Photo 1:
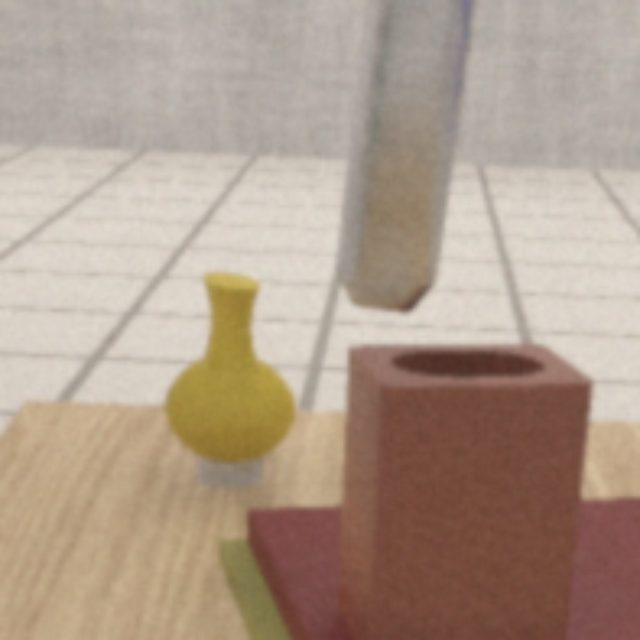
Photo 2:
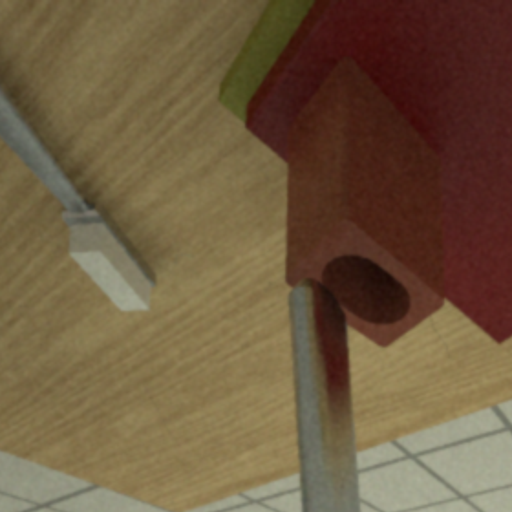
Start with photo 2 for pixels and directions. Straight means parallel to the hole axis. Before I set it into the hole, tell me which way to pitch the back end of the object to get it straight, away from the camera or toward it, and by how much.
Toward the camera by 3°
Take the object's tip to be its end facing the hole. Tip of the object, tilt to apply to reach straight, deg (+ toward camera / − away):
-3°
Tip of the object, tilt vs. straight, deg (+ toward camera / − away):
3°
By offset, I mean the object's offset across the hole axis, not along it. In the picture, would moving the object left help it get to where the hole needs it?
No
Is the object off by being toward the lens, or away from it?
Toward the lens, 7 mm.
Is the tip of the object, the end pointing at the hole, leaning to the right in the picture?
No
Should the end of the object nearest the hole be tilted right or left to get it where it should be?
right
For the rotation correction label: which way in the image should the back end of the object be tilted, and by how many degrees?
Left, 4°
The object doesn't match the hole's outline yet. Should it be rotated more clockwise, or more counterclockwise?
It should be rotated more counterclockwise.
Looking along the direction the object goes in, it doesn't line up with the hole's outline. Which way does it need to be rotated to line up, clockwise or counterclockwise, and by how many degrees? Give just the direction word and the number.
counterclockwise 12
